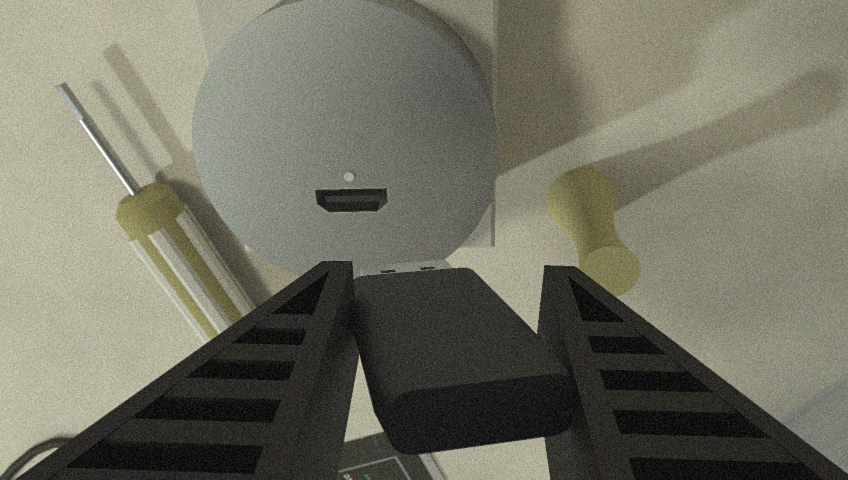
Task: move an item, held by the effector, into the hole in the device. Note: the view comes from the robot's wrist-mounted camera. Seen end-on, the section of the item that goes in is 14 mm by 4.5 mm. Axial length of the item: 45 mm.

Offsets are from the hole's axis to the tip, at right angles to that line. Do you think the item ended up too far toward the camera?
Yes

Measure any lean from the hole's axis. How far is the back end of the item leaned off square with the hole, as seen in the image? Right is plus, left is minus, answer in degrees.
10°

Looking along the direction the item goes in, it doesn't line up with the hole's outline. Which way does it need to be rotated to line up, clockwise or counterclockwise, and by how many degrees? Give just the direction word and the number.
counterclockwise 2

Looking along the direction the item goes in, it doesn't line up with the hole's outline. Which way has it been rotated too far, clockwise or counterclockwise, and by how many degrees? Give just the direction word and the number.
clockwise 2

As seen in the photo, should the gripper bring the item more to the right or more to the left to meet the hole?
It should bring it more to the left.

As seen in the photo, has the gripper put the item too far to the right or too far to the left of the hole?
It has put it too far to the right.

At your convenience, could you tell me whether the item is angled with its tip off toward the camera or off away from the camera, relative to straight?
Away

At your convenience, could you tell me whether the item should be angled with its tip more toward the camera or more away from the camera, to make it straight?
Toward
